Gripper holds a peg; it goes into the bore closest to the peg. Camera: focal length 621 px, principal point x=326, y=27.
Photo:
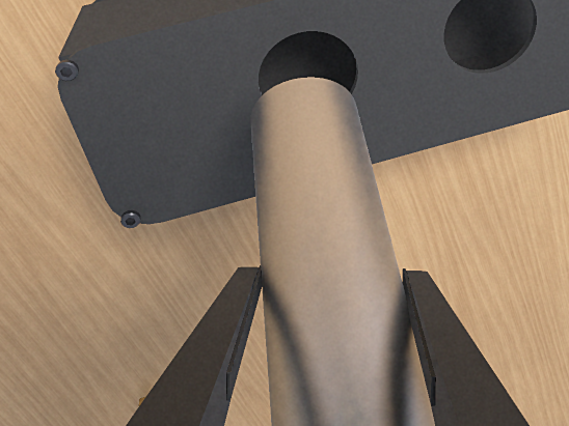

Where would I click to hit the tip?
x=304, y=117
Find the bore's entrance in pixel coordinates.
x=308, y=77
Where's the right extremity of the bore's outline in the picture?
x=356, y=62
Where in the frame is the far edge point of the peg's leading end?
x=316, y=150
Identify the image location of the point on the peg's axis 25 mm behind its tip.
x=315, y=187
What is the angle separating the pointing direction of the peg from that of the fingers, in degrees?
38
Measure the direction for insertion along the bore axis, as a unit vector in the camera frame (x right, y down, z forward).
[-0.18, -0.40, 0.90]
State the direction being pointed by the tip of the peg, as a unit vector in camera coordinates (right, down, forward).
[-0.14, -0.61, 0.78]
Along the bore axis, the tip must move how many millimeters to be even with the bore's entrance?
27 mm
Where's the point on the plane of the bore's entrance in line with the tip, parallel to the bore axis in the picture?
x=291, y=73
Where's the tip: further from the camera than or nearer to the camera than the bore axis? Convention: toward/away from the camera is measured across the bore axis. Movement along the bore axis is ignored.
nearer
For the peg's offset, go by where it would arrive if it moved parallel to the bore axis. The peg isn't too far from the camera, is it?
No, it isn't.
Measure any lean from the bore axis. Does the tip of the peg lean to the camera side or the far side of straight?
It leans to the camera side, by 13°.
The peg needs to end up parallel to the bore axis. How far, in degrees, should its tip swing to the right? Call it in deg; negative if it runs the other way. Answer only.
-5
